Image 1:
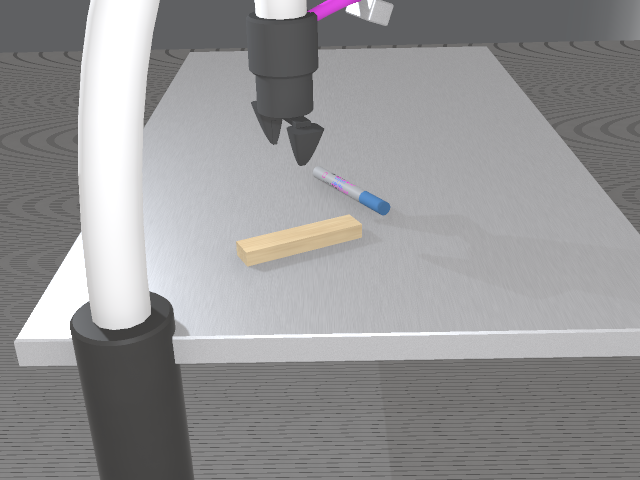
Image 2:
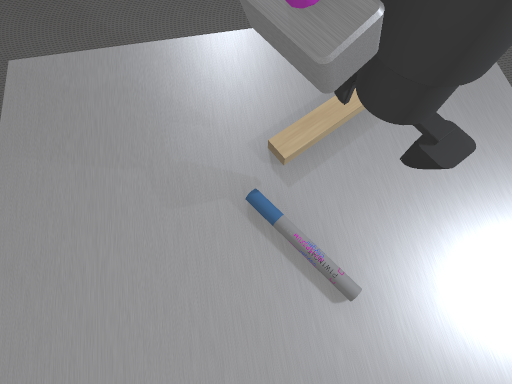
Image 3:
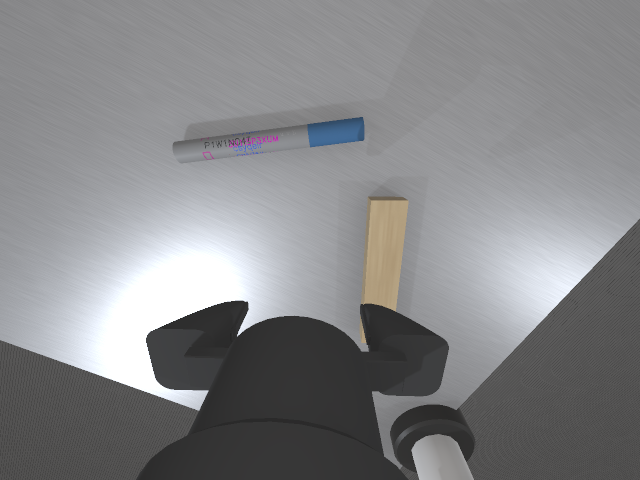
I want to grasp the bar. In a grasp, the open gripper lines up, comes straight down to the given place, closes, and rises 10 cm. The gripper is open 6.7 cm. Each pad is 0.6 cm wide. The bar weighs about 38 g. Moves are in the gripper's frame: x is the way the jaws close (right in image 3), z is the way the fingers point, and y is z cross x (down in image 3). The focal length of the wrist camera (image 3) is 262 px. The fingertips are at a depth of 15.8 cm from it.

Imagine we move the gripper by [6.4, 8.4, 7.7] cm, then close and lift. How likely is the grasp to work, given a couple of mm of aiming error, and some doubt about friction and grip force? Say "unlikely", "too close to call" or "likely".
likely

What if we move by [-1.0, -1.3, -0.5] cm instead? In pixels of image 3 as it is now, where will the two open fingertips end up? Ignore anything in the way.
[226, 290] and [344, 293]

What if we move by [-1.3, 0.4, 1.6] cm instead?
[235, 295] and [336, 298]

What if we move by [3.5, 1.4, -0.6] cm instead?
[305, 332] and [417, 335]

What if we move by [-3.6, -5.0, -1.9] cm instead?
[153, 234] and [295, 238]

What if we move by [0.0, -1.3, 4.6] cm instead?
[263, 255] and [353, 257]

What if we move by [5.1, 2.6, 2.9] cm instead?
[330, 314] and [421, 316]

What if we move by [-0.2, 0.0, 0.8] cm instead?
[249, 298] and [355, 300]

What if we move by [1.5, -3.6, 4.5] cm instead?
[282, 227] and [376, 229]
